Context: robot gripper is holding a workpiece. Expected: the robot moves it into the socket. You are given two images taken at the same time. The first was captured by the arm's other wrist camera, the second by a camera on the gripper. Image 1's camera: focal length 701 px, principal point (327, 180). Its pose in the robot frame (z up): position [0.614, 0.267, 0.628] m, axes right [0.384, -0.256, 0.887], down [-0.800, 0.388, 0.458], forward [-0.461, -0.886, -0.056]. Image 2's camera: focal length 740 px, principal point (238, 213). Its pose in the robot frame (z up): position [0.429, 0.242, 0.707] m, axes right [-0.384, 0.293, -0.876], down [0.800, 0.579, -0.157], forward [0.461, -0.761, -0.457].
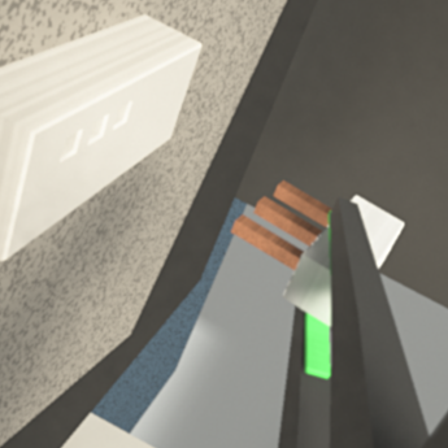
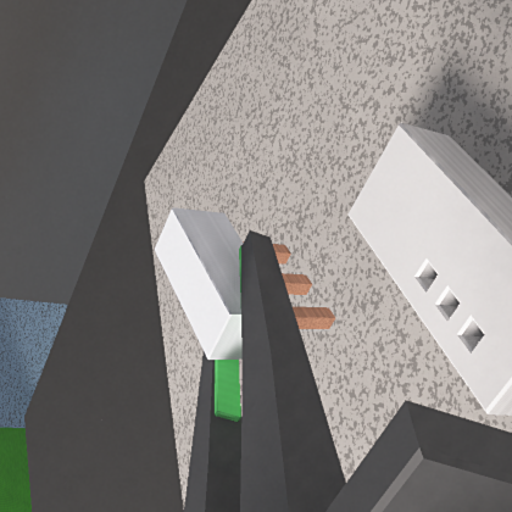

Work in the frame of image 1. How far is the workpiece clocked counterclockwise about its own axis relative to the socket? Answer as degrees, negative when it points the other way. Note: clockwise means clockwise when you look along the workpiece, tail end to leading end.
0
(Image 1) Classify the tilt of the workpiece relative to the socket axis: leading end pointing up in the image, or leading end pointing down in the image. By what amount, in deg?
up, 3°
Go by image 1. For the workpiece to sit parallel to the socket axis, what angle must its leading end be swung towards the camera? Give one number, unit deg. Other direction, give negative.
5
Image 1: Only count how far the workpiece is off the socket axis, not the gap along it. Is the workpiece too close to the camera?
No.
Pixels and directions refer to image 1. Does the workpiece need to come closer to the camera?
Yes.
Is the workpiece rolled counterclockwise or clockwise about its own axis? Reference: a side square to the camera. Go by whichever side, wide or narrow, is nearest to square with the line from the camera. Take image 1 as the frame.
counterclockwise
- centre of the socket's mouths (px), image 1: (98, 129)
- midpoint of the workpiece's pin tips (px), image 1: (258, 204)
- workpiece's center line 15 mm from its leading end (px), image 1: (309, 234)
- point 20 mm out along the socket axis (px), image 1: (167, 165)
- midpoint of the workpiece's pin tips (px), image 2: (306, 284)
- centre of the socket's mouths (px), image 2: (447, 303)
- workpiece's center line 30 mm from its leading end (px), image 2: (201, 279)
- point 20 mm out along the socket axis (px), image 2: (390, 295)
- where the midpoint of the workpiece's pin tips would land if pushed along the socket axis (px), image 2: (442, 303)
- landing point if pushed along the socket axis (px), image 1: (103, 123)
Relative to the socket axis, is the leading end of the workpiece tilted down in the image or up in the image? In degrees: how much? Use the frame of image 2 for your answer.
up, 4°
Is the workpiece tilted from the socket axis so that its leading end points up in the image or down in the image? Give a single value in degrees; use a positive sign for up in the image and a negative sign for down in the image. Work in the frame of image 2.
4
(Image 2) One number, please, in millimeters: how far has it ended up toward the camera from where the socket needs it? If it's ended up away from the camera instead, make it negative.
-2.1 mm
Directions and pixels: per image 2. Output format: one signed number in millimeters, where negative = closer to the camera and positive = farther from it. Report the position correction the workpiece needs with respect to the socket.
-2.1
